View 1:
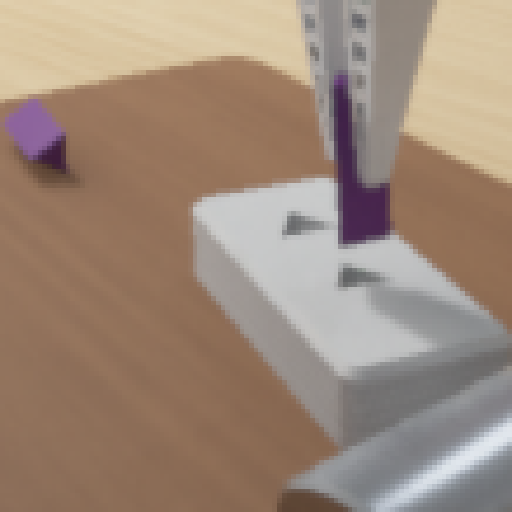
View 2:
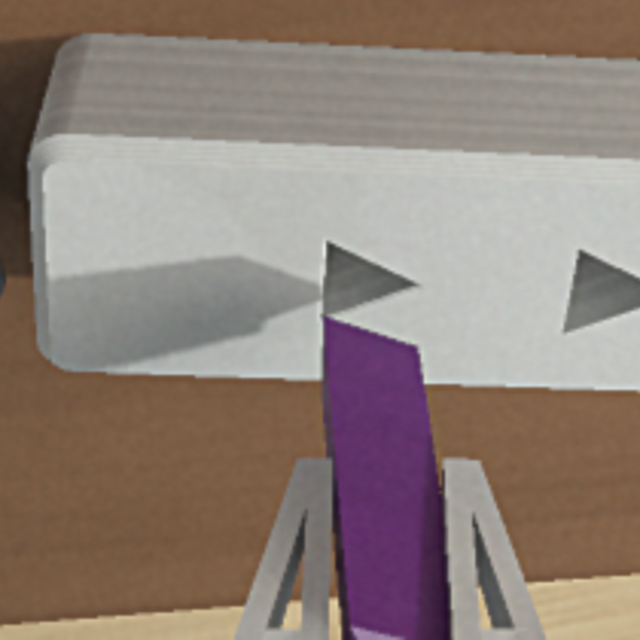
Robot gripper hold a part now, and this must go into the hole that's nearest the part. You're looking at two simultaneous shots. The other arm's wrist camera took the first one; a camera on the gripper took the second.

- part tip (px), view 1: [357, 239]
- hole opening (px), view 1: [357, 276]
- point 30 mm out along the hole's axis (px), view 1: [358, 115]
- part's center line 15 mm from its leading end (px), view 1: [354, 156]
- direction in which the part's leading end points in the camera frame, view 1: [0.00, 0.96, 0.28]
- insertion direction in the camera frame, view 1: [-0.06, 0.93, 0.36]
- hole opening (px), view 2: [355, 283]
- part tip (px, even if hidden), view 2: [353, 346]
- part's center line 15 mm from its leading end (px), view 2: [370, 497]
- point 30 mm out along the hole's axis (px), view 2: [351, 590]
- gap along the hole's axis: 7.1 mm
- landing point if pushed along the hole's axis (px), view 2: [354, 284]
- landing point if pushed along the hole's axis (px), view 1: [357, 276]

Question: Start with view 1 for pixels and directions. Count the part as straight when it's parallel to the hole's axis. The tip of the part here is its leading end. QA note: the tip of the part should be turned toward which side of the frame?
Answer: Left

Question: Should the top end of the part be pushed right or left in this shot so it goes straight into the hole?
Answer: Right.

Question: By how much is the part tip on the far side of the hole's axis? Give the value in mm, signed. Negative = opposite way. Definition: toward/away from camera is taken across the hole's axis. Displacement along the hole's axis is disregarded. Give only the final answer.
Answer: 0.0

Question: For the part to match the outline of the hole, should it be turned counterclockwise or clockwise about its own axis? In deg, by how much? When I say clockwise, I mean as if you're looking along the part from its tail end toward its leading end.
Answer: 2.3° clockwise

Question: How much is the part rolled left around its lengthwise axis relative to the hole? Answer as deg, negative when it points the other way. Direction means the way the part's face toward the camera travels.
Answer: -2.3

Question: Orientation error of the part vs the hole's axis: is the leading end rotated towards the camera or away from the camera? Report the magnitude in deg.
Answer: 5.4° towards

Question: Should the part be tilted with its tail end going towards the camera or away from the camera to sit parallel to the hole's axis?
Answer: towards
